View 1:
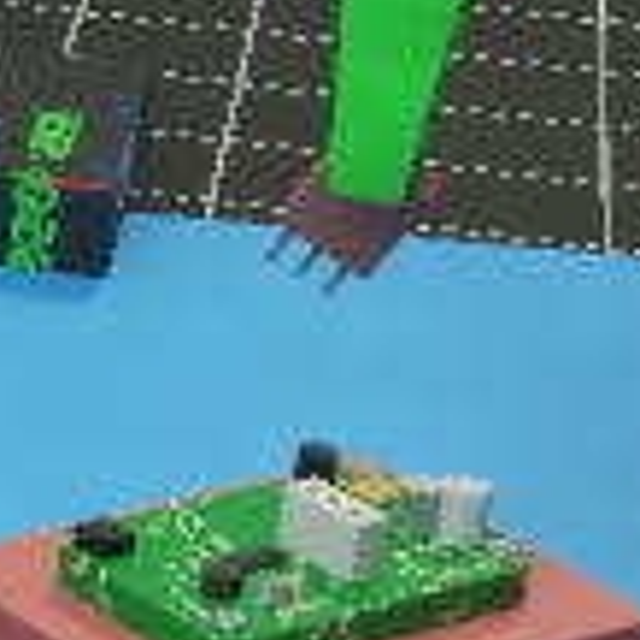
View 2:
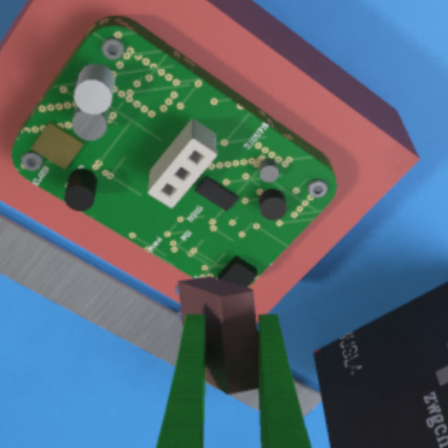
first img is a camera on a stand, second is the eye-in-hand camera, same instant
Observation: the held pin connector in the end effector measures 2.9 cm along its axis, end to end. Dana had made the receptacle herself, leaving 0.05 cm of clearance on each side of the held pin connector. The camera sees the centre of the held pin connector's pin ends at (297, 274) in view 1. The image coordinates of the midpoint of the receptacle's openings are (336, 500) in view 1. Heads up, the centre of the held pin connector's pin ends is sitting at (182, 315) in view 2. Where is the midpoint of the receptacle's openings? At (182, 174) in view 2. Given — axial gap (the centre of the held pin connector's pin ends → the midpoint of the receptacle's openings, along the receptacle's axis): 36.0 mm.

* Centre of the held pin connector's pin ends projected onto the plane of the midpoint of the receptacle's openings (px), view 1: (268, 488)
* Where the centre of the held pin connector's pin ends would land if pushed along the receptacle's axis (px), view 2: (183, 215)
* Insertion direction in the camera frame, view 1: [-0.04, 0.91, 0.41]
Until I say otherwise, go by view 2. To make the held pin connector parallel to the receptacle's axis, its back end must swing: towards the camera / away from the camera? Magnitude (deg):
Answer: 30° away
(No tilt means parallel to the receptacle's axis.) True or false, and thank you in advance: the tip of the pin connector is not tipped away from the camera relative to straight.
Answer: False
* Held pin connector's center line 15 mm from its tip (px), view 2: (209, 327)
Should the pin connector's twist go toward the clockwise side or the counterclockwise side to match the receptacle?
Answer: clockwise
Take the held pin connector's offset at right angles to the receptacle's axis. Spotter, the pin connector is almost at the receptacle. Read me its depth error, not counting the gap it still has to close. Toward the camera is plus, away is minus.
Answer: -10.7 mm
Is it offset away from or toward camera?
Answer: Away
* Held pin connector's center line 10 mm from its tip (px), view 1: (329, 236)
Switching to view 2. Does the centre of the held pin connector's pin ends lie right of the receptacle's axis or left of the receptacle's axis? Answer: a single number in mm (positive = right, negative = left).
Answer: +0.4
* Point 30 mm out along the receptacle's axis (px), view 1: (361, 323)
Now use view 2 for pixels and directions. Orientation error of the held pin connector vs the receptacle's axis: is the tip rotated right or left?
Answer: Left
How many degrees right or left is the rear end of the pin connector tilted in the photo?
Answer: 19° right.
